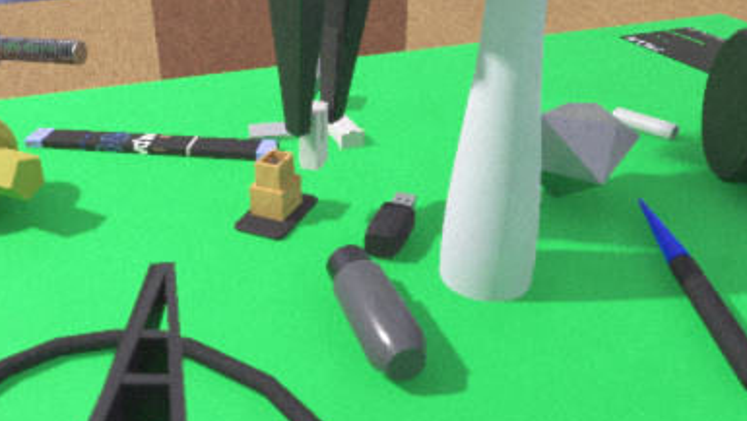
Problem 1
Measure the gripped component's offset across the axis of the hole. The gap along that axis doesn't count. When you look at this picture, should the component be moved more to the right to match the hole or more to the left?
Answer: left
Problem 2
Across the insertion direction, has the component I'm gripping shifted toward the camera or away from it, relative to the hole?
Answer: It has shifted toward the camera.
